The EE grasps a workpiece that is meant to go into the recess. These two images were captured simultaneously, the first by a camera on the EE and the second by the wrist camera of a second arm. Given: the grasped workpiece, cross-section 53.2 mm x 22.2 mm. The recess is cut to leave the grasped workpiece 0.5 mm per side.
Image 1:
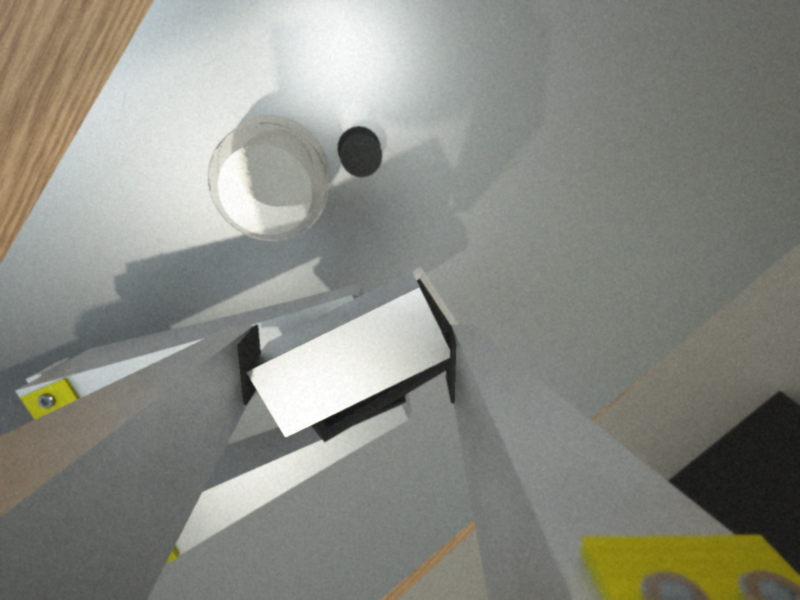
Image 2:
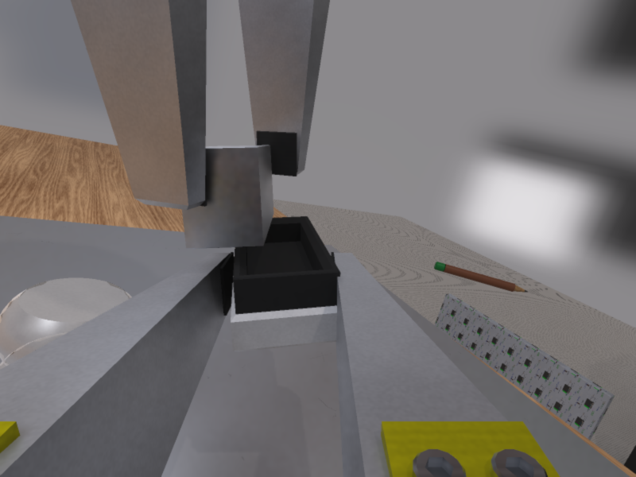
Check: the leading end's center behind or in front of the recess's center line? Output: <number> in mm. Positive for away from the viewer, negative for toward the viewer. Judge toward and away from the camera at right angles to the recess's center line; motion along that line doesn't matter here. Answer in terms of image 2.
3

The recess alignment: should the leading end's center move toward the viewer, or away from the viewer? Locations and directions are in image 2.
Toward

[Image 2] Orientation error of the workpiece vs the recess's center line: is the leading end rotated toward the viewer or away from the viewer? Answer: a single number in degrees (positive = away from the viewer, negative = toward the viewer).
-5

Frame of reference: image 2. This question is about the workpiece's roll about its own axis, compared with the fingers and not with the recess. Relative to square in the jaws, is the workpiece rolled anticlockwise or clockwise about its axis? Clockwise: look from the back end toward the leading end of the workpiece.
Anticlockwise

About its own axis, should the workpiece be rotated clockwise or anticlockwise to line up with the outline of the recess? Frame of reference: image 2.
Anticlockwise

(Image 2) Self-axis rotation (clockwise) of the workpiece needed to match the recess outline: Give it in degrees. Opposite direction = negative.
-7
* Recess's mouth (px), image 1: [370, 368]
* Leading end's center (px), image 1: [354, 335]
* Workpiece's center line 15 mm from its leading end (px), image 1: [352, 349]
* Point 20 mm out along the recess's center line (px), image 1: [365, 393]
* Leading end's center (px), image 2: [238, 228]
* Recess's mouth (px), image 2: [278, 240]
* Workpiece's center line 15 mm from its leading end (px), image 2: [235, 186]
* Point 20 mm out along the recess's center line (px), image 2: [277, 184]
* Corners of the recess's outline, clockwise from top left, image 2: [245, 221], [300, 218], [325, 266], [246, 272]
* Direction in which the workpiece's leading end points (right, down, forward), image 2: [0.02, 0.97, 0.25]
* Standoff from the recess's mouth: 4 mm
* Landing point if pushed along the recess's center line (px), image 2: [239, 239]
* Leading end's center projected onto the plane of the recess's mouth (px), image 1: [355, 331]

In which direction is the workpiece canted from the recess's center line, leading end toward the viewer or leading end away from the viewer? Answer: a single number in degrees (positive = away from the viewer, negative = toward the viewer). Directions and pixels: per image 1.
4

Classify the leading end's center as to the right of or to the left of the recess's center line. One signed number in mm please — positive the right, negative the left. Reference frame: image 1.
-8

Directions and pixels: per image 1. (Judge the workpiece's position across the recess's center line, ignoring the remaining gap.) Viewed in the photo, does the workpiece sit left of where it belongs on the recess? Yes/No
Yes
